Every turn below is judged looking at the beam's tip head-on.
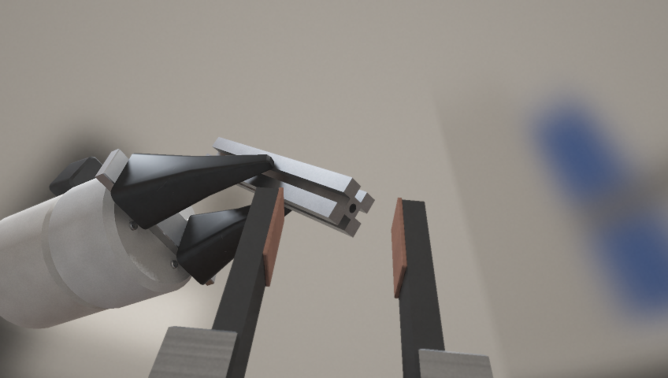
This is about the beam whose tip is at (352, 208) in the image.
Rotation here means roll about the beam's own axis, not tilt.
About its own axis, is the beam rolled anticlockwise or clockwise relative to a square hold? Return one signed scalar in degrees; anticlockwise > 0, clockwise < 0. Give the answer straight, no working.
15

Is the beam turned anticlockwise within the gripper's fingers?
Yes
